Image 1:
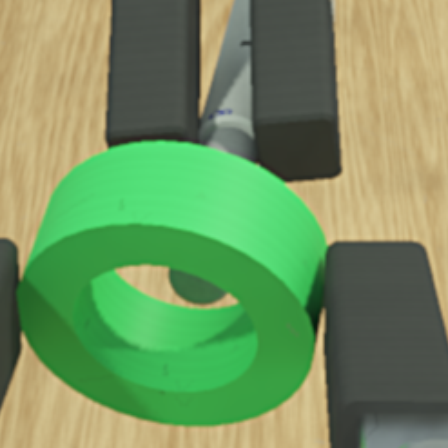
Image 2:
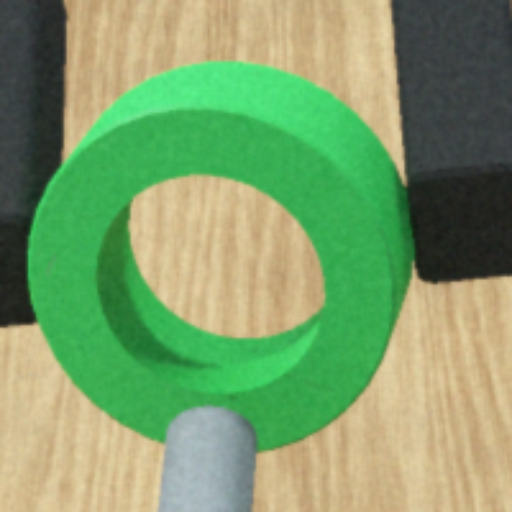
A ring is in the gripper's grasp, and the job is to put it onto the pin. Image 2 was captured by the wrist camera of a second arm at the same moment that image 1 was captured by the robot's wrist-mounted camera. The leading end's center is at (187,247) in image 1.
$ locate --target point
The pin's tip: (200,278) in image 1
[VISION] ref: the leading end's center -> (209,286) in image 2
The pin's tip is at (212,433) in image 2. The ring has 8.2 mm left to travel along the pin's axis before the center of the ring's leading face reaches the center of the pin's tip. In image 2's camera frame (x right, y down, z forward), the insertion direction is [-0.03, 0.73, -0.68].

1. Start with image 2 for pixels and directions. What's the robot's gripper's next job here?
Swing the ring's back end 9° left and 19° towards the camera, pivoting on its leading end. Move the ring 7.5 mm away from the camera. Then slide it straight on.
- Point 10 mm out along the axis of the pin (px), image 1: (189,324)
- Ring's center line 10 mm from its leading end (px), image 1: (167,322)
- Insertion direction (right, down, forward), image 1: [0.04, -0.40, 0.91]
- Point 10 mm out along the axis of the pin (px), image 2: (220,344)
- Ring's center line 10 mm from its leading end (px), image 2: (235,240)
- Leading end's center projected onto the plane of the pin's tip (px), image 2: (202,359)
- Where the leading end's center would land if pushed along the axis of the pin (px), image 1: (196,212)
